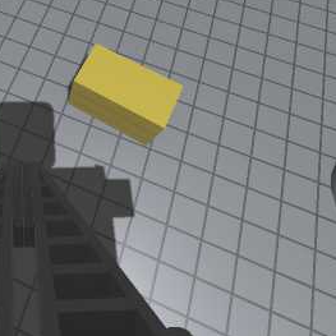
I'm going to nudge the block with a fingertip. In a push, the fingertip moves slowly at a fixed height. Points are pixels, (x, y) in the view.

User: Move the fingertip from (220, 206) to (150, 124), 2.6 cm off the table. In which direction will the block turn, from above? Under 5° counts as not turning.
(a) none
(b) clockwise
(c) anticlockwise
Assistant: a
